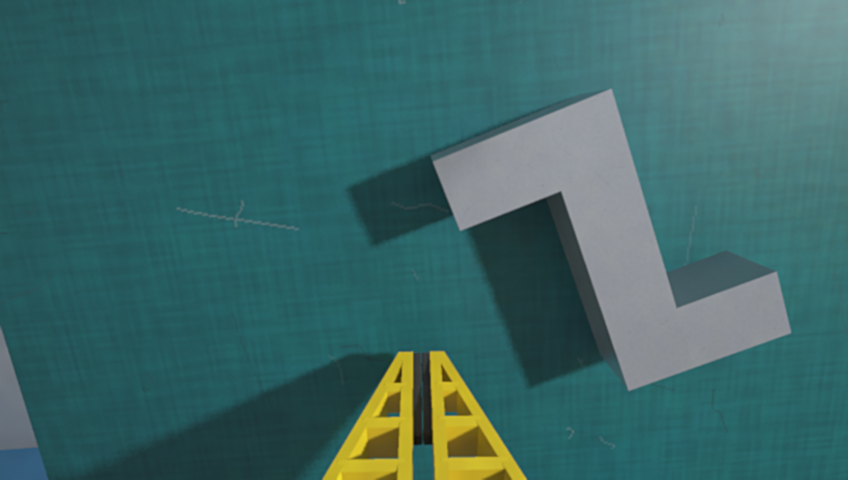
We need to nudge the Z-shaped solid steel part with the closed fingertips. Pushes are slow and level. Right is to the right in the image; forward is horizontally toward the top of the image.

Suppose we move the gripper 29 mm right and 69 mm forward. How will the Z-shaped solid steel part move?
It slides, and turns clockwise by about 30° (seen from above).

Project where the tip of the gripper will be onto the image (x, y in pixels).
(536, 105)

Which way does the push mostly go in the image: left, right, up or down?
up
